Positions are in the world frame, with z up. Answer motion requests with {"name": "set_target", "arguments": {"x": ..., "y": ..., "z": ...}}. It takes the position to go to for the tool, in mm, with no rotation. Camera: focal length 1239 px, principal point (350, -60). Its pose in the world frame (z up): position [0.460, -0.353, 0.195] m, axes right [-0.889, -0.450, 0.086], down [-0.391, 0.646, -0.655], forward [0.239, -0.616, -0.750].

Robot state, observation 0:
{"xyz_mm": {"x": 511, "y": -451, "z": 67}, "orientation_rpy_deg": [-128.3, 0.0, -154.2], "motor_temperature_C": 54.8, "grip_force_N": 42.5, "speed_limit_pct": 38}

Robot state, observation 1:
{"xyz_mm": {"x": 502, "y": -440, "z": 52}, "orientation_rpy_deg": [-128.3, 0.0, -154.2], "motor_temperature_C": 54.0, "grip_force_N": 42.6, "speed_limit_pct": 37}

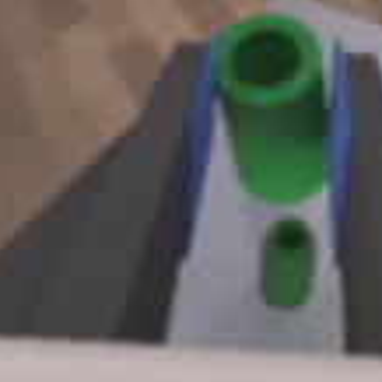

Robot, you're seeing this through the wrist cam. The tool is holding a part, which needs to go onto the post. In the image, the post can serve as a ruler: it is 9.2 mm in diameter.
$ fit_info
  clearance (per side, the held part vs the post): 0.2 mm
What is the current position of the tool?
{"x": 502, "y": -440, "z": 52}

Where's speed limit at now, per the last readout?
37%

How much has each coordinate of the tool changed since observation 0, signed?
{"x": -9, "y": 11, "z": -15}
